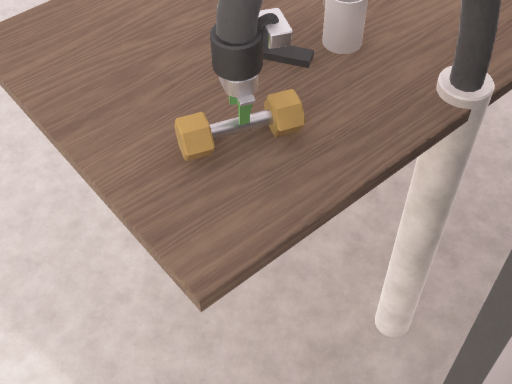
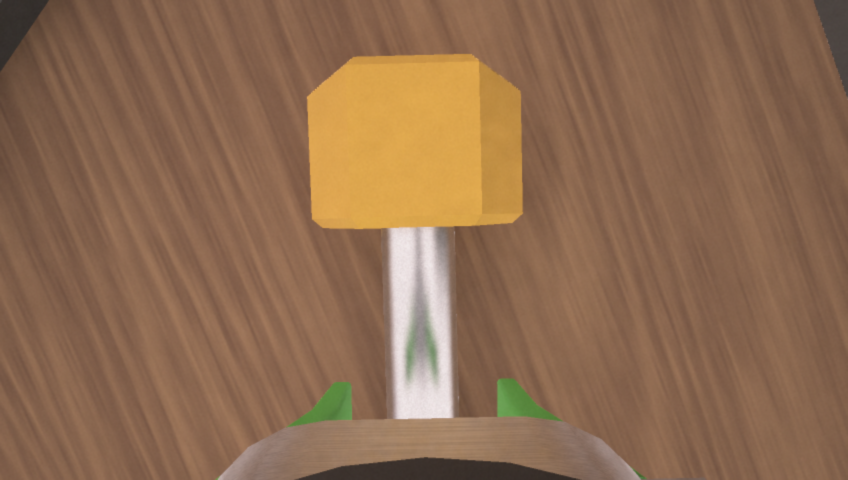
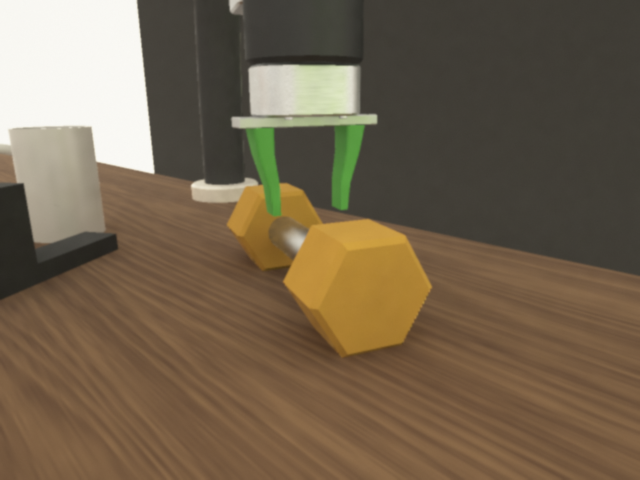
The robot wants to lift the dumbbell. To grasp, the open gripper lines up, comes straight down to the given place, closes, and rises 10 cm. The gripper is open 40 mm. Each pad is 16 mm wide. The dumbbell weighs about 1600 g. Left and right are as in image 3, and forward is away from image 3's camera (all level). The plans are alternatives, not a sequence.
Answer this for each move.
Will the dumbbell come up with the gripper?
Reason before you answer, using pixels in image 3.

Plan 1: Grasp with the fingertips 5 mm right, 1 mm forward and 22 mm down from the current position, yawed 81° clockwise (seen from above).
Open fingertips: [300, 236] and [331, 250]
Their height above the table: 33 mm
Way in: a finger hits the dumbbell at [294, 224].
Answer: No

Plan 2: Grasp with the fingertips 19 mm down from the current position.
Open fingertips: [279, 242] and [336, 235]
Their height above the table: 37 mm
Way in: clear.
The fingers overlap it by 5 mm from their tips.
They meet a corner or a slope.
That's too steep for friction to hold.
Answer: No
